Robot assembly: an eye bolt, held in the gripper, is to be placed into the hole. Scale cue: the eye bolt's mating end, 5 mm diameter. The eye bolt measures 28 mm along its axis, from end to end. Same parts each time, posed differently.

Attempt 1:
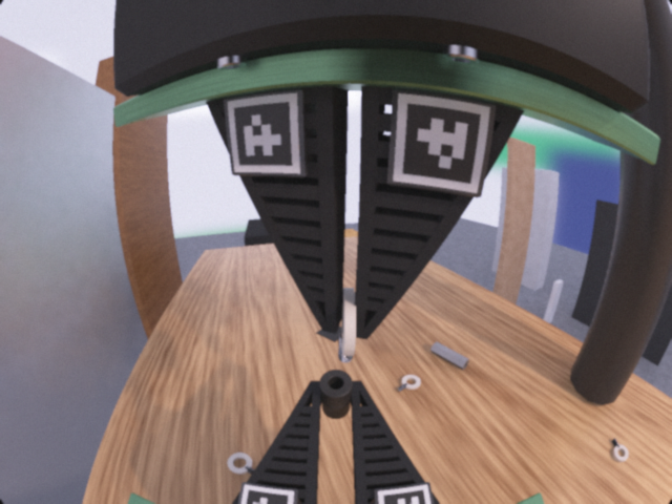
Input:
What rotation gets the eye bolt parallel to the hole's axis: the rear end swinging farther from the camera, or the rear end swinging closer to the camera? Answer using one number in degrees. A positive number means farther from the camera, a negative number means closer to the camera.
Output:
+1

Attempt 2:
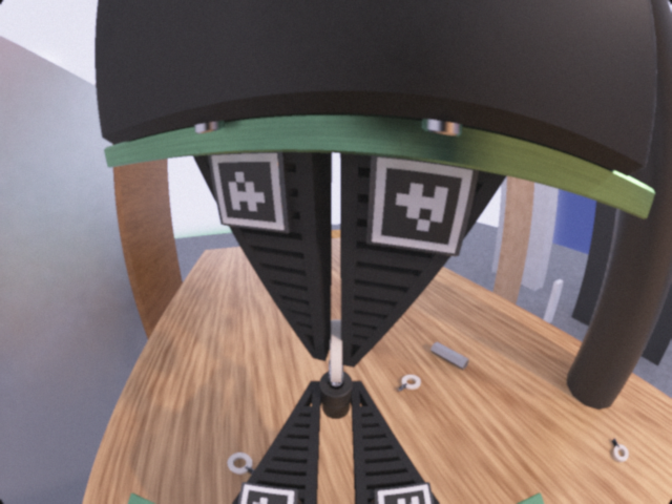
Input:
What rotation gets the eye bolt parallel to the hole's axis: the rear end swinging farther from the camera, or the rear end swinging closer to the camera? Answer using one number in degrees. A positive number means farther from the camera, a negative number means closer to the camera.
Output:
0

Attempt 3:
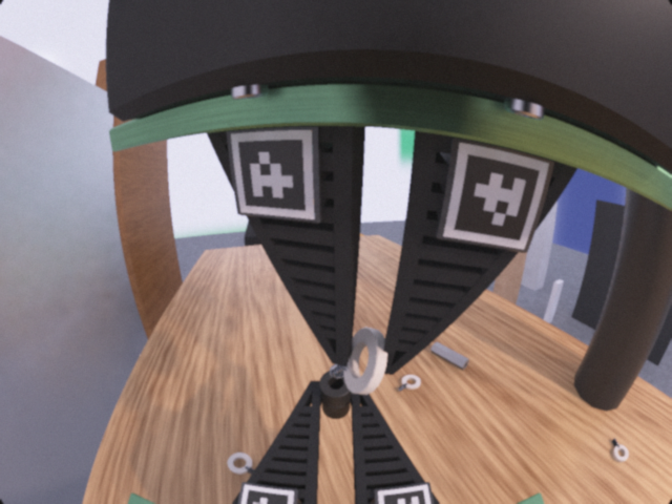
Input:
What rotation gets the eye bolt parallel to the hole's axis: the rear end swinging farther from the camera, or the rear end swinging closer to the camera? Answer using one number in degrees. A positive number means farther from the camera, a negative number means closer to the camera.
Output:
+21

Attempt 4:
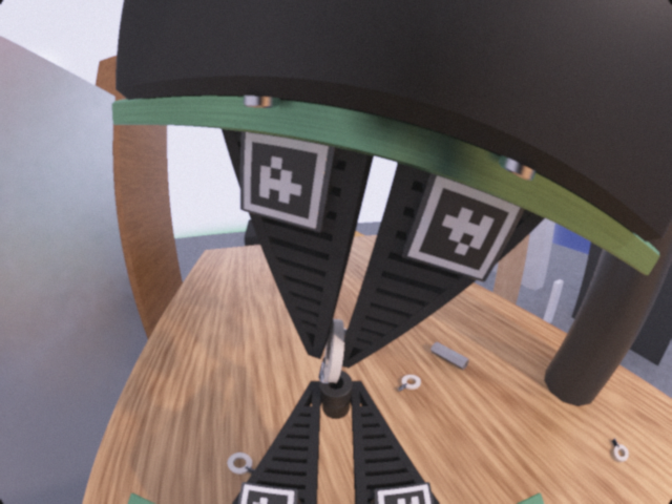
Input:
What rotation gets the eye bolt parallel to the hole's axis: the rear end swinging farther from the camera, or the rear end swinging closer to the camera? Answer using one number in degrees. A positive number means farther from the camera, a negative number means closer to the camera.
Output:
+4

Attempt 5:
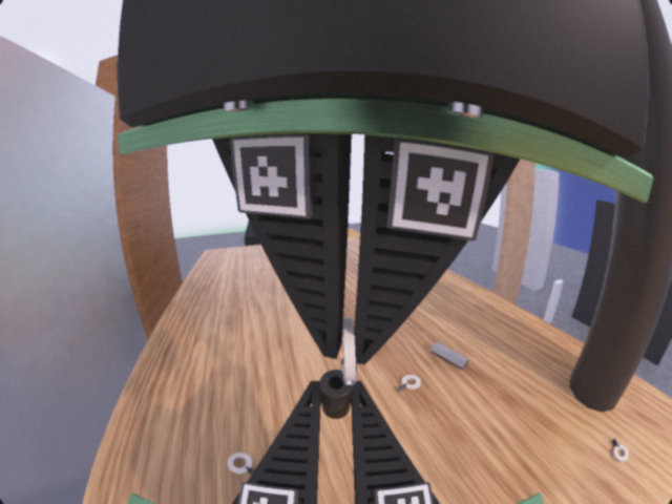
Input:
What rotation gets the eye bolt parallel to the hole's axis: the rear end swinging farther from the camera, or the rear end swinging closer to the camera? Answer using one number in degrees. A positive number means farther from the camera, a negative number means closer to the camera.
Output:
0

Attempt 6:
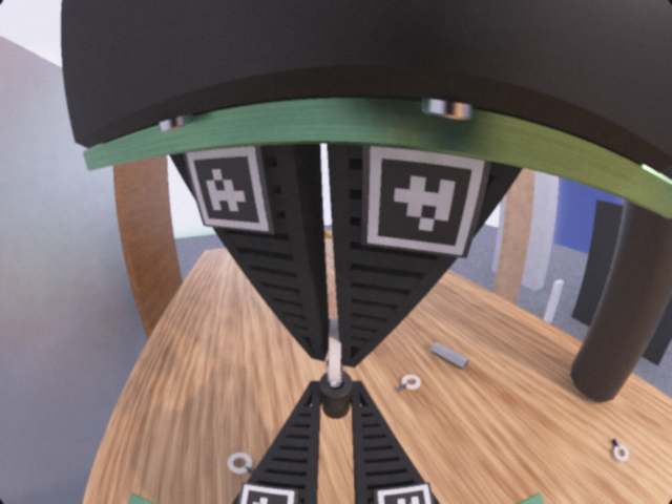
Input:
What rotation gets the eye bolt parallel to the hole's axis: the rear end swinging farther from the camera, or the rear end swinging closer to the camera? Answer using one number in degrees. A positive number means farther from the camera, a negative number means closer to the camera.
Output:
-1

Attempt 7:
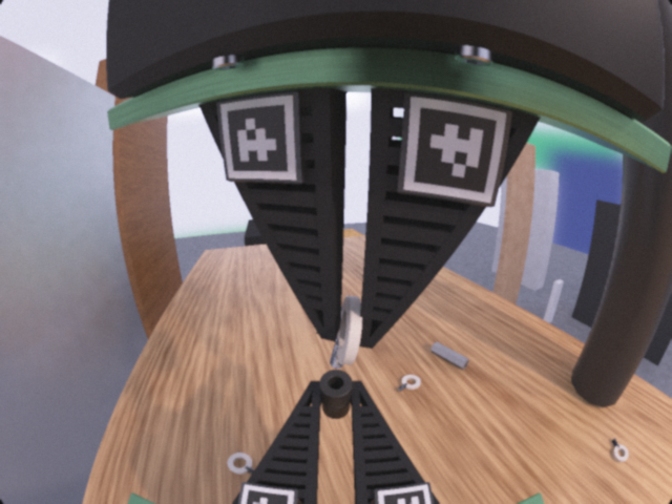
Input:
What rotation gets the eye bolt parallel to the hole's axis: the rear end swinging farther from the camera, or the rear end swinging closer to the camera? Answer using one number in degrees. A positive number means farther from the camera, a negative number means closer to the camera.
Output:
+3

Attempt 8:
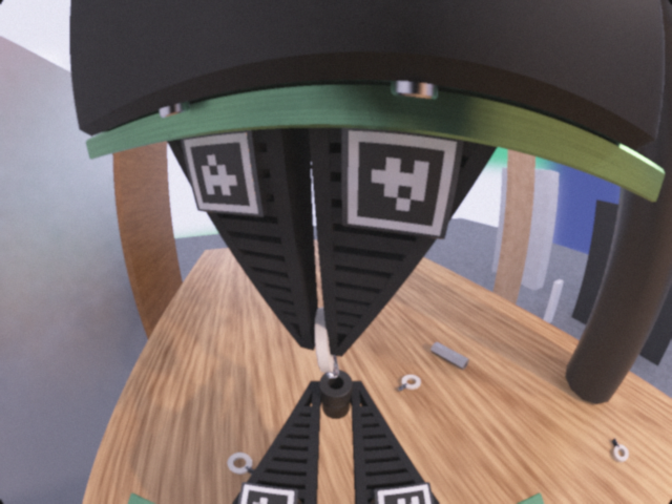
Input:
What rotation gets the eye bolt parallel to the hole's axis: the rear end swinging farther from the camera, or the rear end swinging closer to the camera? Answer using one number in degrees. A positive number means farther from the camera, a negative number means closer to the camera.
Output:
-1
